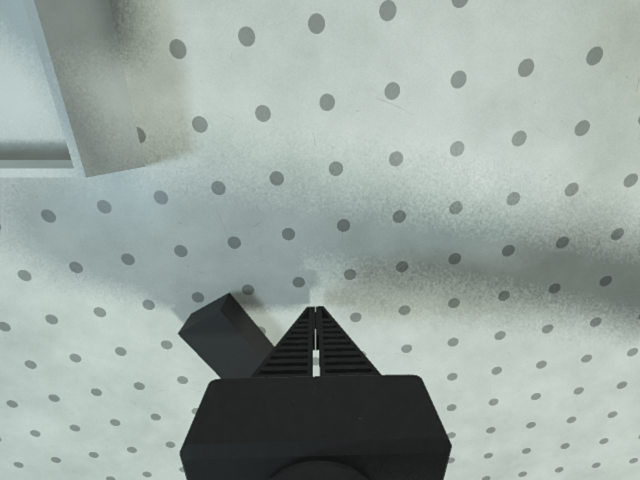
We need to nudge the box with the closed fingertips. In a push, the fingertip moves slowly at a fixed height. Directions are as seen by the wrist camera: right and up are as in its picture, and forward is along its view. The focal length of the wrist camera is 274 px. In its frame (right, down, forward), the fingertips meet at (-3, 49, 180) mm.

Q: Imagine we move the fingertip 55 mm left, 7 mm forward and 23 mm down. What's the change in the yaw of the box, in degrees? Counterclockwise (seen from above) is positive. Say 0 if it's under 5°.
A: 23

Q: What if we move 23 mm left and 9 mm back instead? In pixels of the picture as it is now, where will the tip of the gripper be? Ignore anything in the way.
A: (279, 317)

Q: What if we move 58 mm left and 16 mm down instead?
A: (227, 338)

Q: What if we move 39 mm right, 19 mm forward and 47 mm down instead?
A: (369, 370)

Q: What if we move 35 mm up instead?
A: (315, 261)

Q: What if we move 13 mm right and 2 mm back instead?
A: (334, 314)
